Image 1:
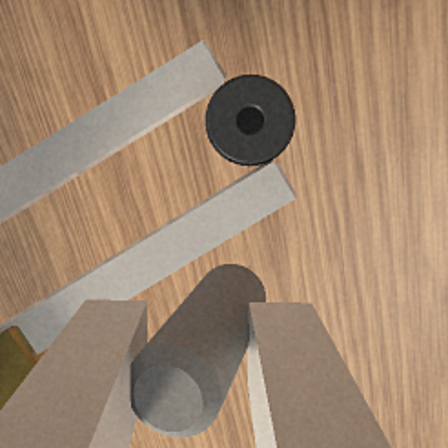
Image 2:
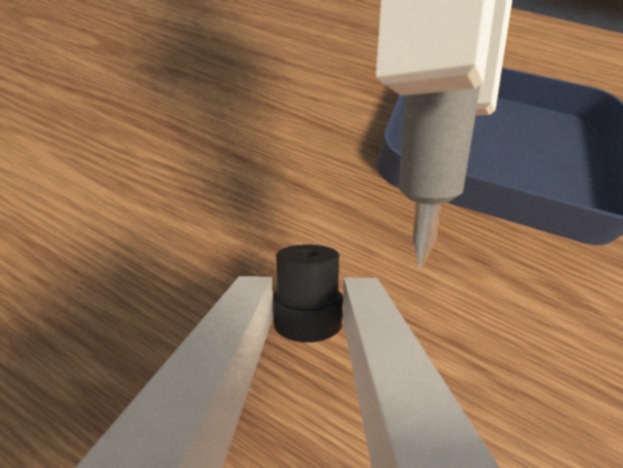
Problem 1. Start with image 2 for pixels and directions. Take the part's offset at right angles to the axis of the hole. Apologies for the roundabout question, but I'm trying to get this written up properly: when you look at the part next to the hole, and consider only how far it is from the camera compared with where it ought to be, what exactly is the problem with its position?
It's too close to the camera

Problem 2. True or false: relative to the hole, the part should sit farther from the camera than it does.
True

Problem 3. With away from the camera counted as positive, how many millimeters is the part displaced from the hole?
-12.8 mm

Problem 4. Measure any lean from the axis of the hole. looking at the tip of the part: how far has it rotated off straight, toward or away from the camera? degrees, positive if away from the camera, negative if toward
+10.4°

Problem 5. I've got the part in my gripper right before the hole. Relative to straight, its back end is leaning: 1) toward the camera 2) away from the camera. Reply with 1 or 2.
1

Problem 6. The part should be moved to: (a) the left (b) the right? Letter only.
a

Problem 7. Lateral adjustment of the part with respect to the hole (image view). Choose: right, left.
Left
